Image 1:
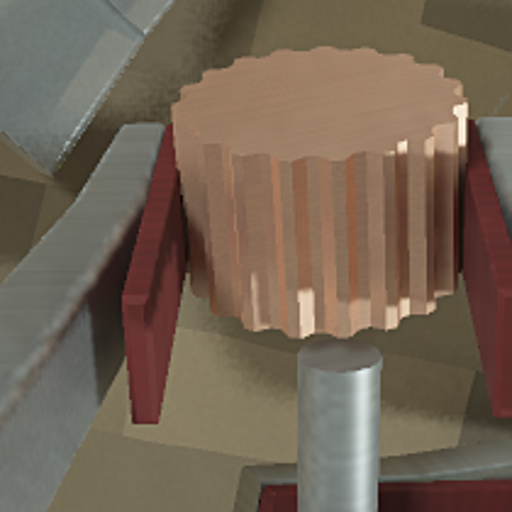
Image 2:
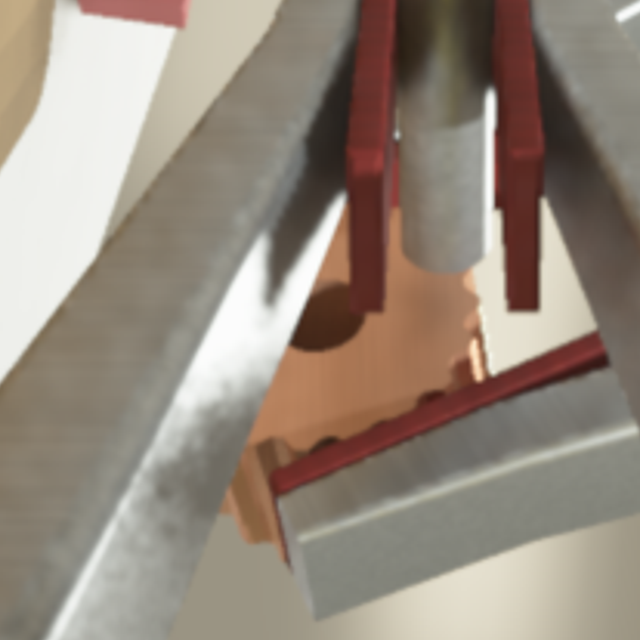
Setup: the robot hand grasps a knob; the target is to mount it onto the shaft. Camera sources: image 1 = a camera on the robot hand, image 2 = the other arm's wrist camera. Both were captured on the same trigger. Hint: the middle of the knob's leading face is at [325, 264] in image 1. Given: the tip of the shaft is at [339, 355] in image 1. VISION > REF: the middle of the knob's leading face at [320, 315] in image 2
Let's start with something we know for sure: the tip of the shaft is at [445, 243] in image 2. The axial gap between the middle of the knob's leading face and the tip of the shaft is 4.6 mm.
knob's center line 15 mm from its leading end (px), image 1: [319, 119]
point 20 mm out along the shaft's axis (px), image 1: [342, 138]
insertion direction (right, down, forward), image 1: [-0.01, 0.95, 0.32]
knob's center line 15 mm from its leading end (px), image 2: [348, 424]
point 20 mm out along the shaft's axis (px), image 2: [445, 411]
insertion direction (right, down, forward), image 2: [0.00, -0.81, -0.58]
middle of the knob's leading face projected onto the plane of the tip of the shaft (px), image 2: [318, 274]
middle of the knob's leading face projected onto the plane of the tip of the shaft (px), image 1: [325, 309]
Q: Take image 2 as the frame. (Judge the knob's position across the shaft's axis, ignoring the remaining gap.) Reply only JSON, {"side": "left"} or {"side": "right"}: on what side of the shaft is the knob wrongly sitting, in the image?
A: {"side": "left"}
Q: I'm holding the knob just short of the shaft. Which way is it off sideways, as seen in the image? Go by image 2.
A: Left.
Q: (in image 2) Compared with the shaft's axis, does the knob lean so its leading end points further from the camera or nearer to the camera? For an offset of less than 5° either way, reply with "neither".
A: nearer
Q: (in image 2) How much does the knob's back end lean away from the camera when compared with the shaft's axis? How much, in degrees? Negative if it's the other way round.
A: 6
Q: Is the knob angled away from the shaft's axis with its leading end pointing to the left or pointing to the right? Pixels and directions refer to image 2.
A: left
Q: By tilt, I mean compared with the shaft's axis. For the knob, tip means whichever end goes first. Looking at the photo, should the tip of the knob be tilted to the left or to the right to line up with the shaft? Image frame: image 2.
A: To the right.
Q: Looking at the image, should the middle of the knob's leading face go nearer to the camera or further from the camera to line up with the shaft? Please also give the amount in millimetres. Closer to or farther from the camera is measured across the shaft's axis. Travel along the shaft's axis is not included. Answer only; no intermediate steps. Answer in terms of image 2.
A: further, 3.2 mm
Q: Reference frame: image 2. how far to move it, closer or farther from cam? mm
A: farther, 3.2 mm
